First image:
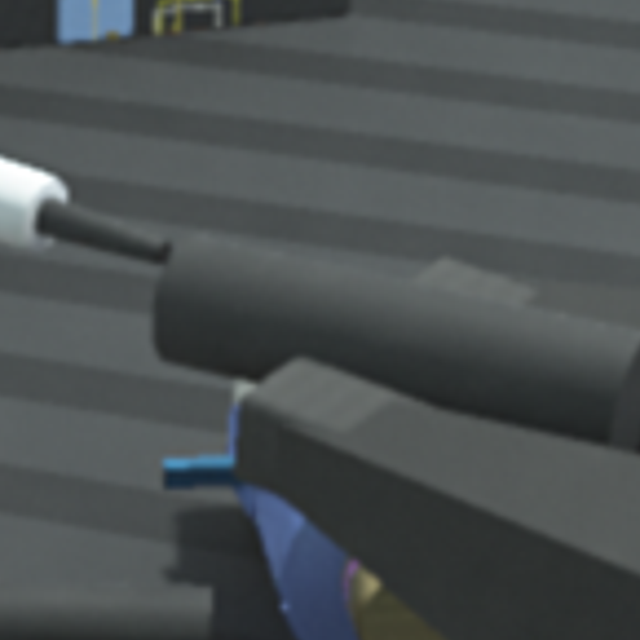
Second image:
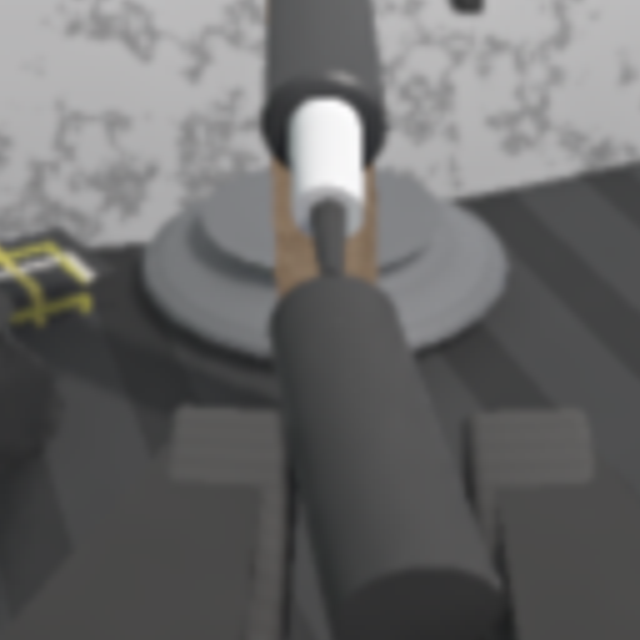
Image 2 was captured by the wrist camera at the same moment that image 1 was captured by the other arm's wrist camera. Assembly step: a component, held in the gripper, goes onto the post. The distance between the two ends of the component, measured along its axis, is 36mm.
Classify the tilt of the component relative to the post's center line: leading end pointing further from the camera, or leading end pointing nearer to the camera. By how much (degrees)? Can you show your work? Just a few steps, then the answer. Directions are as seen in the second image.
If it were straight, the component would be seen about 34° from end-on
It's seen about 32° from end-on
Its rear end leans 34 - 32 = 2° nearer to the camera, so its leading end points further from the camera
So: further, 2°
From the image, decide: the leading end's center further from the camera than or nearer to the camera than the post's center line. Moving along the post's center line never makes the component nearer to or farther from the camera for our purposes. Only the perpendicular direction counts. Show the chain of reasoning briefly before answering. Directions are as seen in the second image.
The second image: leading end at (333, 325), post at (331, 280)
The first image: leading end at (179, 298), post at (164, 253)
Let g be the gap along the axis, d the offset away from the second image's camera, and s the offset to the right in the second image
s ≈ -0.1 mm
In the second image it looks 3.7 mm out along the axis: 0.53 g + 0.85 d = 3.7
In the first image it looks 2.2 mm out along the axis: 0.89 g + 0.25 d + 0.39 s = 2.2
Solving: g = 1.6 mm, d = 3.4 mm
So: further
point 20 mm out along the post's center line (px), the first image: (396, 327)
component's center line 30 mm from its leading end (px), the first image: (553, 384)
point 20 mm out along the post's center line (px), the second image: (340, 430)
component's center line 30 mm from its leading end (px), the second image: (401, 564)
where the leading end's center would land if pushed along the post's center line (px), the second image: (332, 315)
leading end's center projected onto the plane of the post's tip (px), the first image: (162, 293)
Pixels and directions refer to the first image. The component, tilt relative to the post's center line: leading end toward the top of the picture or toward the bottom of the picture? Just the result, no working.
down
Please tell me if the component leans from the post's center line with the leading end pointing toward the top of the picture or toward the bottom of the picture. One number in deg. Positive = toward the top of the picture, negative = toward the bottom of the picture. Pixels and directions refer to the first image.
-5
